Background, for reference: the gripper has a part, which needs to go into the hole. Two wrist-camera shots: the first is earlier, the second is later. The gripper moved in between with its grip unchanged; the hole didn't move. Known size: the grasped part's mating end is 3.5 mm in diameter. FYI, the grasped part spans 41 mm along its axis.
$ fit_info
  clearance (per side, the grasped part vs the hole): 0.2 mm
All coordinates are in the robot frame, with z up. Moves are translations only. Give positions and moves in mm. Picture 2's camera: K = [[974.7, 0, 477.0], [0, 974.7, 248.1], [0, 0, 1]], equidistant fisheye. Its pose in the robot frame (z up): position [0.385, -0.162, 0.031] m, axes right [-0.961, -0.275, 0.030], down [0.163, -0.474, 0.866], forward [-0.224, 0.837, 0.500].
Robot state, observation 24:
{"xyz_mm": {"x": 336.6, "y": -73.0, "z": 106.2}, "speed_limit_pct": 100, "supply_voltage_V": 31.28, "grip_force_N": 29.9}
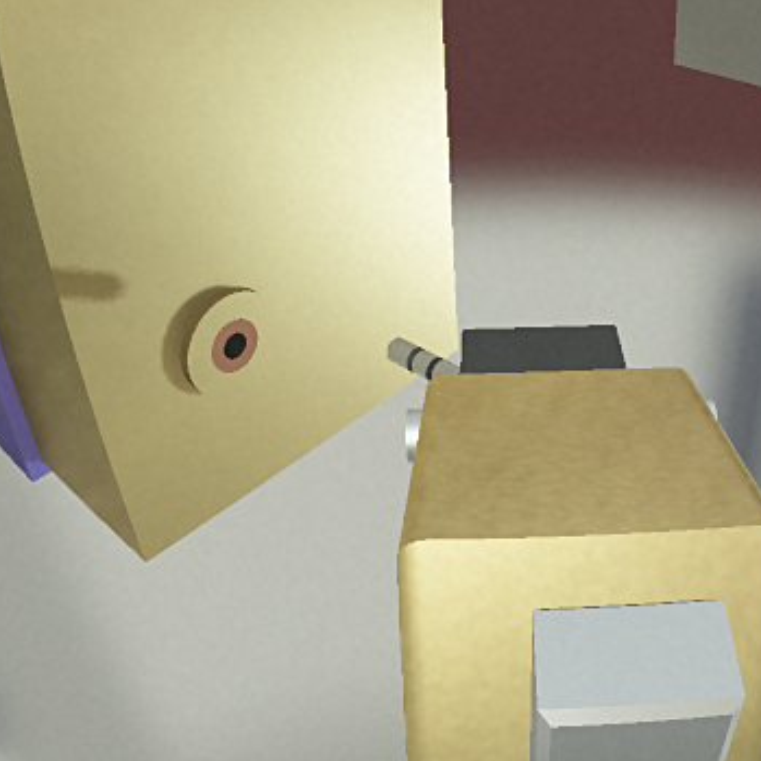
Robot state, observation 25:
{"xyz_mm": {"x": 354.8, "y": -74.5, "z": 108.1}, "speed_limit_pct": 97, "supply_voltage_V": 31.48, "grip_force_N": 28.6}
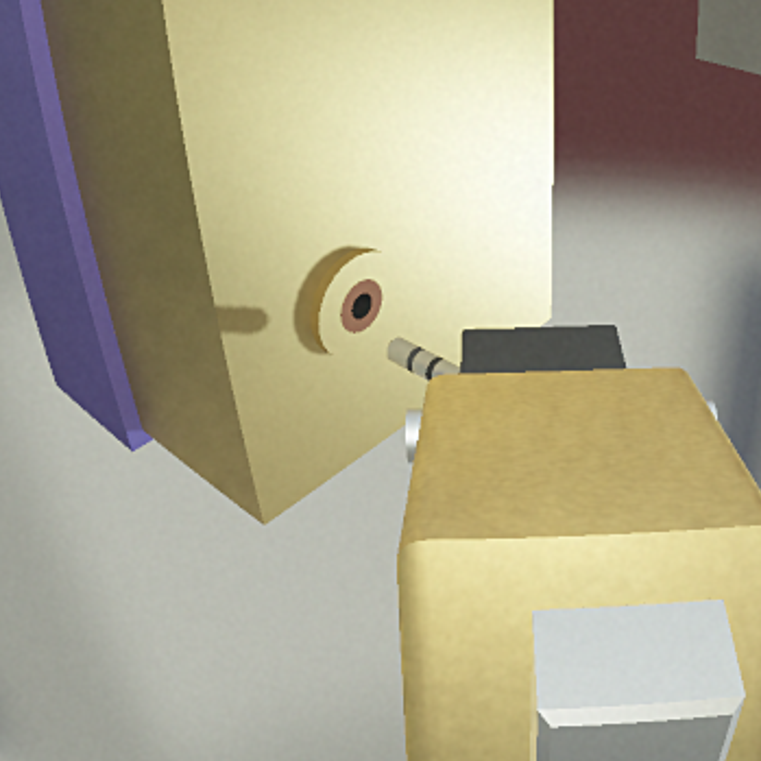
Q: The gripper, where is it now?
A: {"x": 354.8, "y": -74.5, "z": 108.1}
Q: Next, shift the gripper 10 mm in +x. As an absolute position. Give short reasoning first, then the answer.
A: Now at {"x": 354.8, "y": -74.5, "z": 108.1}
Move by {"x": 10.0, "y": 0.0, "z": 0.0}
x: 354.8 + 10.0 = 364.8
y: -74.5 + 0.0 = -74.5
z: 108.1 + 0.0 = 108.1
Answer: {"x": 364.8, "y": -74.5, "z": 108.1}
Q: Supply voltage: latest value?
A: 31.48 V
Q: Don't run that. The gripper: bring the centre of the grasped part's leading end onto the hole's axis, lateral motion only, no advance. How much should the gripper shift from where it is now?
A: {"x": -1.0, "y": 0.7, "z": -3.3}
